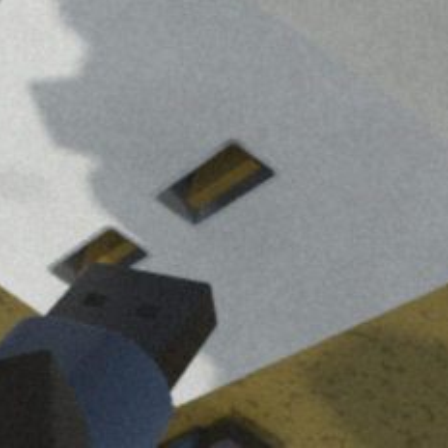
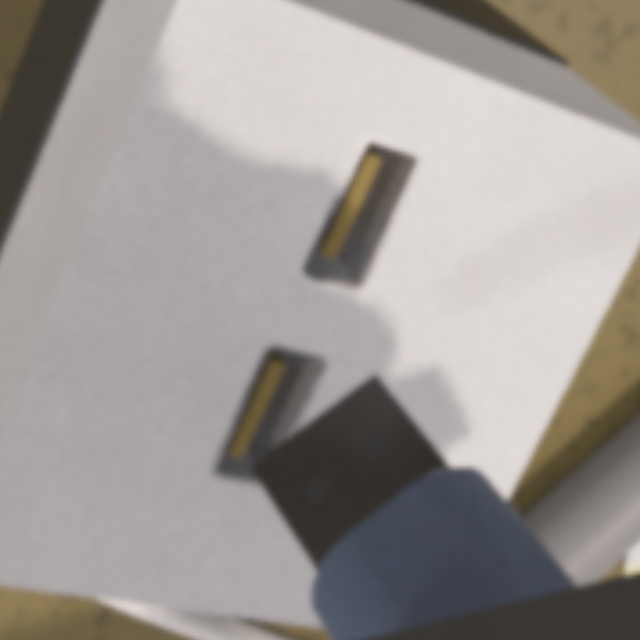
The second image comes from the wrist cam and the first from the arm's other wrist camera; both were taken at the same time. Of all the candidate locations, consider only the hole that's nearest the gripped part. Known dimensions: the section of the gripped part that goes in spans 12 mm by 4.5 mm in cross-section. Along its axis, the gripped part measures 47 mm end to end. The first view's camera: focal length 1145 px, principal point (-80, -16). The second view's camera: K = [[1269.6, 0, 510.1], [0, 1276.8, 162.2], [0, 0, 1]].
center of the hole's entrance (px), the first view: (213, 185)
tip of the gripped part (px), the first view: (153, 291)
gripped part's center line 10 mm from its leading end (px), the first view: (101, 357)
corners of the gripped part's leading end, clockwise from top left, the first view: (92, 259), (211, 281), (219, 325), (100, 299)
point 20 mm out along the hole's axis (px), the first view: (160, 366)
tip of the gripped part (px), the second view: (321, 431)
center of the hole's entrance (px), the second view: (268, 417)
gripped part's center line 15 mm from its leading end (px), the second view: (421, 568)
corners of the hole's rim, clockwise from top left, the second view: (270, 349), (323, 362), (266, 482), (213, 472)
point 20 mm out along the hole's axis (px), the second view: (324, 566)
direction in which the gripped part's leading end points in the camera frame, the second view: [-0.57, -0.51, 0.64]
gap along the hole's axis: 10.1 mm
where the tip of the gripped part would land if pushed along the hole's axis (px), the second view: (293, 365)
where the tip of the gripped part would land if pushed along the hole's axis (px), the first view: (180, 207)

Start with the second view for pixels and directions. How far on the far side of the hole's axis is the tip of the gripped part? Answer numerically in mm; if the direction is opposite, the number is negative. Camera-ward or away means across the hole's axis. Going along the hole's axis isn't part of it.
-3.9

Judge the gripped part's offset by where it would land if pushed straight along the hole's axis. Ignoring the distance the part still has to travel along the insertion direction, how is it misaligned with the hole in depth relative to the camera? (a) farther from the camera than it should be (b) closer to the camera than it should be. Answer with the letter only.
b

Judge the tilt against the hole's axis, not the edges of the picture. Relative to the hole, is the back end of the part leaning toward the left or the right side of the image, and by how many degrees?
Toward the right side, 10 degrees

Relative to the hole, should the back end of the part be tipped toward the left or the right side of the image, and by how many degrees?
Toward the left side, 10 degrees

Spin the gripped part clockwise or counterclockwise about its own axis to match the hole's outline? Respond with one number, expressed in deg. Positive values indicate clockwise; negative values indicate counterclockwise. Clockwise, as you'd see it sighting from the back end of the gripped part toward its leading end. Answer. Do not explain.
-39

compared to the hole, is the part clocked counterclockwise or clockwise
clockwise

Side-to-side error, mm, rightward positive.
3.5 mm

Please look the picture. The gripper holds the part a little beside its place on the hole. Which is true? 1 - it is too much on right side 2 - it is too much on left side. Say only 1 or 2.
1

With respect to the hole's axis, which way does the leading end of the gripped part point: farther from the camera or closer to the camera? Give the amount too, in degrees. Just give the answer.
closer, 16°

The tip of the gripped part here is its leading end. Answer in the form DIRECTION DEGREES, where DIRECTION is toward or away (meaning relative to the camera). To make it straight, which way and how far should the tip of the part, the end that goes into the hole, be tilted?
away 16

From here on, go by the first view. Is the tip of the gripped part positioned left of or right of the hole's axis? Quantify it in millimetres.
left, 2.4 mm

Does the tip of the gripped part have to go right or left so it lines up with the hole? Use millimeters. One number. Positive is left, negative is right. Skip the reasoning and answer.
-2.4
